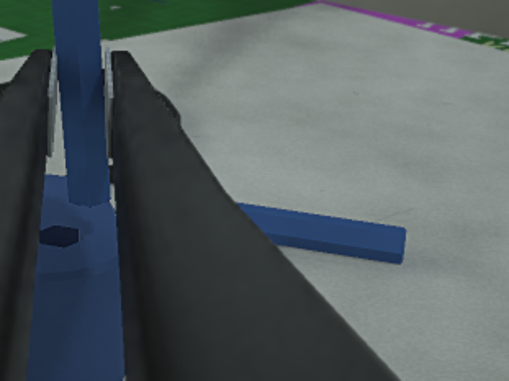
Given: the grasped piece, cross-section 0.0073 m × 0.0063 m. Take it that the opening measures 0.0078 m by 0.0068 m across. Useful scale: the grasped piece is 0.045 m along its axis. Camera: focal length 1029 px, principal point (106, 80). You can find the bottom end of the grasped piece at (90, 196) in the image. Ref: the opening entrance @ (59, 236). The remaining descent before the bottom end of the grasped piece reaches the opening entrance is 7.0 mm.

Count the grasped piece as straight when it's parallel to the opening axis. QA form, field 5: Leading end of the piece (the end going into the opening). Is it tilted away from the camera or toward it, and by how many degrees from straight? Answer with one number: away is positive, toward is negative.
7.0°
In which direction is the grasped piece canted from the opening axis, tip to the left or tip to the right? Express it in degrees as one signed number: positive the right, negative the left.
+5.0
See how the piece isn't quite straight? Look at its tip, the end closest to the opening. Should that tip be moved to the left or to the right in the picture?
Left
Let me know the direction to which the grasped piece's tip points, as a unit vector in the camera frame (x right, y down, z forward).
[0.06, 0.91, 0.42]
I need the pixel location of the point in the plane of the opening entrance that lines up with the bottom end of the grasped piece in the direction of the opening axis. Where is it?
(89, 238)
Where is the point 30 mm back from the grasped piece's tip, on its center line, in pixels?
(75, 11)
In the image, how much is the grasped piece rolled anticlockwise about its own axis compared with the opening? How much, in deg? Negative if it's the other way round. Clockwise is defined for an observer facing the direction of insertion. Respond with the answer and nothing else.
-12.7
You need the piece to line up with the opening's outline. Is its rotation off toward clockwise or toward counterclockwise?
It's off toward clockwise.
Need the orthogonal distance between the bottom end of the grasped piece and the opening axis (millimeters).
4.6 mm
